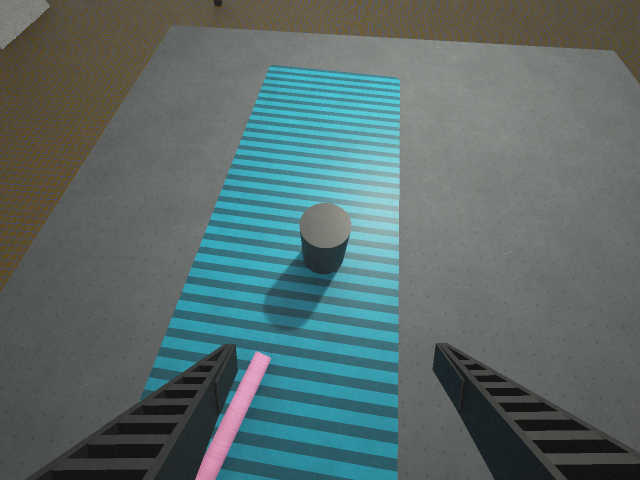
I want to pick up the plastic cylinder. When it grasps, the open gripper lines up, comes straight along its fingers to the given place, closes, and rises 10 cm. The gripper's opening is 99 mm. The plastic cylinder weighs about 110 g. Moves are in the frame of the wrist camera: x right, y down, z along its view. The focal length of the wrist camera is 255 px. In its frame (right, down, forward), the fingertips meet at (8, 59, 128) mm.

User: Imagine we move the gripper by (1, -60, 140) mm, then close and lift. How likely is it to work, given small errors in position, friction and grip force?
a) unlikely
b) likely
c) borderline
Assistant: b

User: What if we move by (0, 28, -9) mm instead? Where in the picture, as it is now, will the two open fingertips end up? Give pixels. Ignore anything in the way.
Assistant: (230, 426) and (442, 424)

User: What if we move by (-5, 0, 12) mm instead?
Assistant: (234, 346) and (414, 345)
